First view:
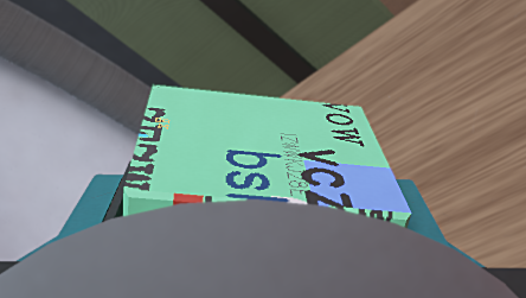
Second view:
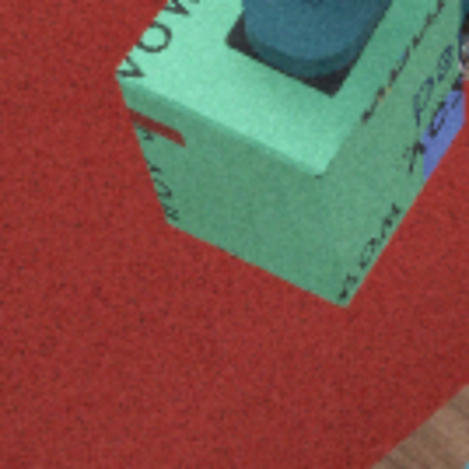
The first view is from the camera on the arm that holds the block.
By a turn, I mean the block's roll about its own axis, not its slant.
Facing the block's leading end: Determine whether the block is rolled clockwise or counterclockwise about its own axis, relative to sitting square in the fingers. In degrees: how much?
counterclockwise, 6°
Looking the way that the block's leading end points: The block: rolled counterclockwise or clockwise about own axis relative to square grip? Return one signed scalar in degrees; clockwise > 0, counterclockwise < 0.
6
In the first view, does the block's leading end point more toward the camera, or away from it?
away
